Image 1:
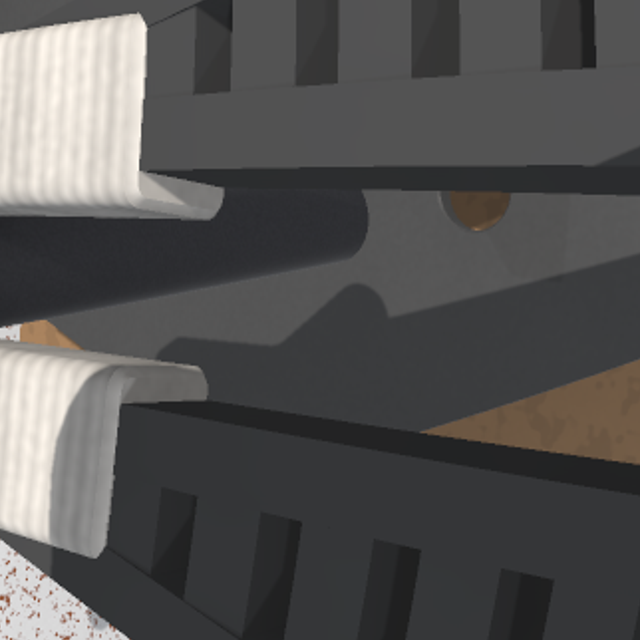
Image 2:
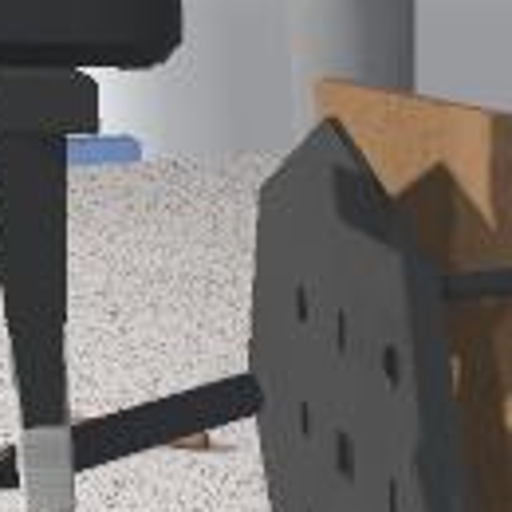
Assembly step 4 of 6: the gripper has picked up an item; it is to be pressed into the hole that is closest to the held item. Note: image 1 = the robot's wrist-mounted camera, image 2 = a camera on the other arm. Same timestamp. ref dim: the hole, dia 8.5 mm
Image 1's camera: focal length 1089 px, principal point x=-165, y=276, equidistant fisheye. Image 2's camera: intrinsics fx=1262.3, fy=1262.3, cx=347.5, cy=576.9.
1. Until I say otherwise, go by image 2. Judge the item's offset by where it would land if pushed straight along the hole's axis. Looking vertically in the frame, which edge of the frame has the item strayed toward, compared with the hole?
The bottom edge
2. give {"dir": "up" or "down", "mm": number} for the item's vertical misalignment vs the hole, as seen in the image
{"dir": "down", "mm": 1.1}
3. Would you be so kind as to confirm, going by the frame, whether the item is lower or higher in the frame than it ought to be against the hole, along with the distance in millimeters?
Lower, 1.1 mm
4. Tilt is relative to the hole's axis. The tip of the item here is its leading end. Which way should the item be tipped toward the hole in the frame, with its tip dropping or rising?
dropping
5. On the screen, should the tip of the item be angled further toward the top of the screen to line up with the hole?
No
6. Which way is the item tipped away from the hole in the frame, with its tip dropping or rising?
rising
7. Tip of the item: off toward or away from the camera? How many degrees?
Away, 5°
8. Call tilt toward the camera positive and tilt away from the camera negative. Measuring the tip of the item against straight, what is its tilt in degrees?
-5°
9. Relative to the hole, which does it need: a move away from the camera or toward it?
away
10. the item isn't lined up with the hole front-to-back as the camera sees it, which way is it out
forward, toward the camera
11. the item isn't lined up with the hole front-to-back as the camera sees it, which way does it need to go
back, away from the camera
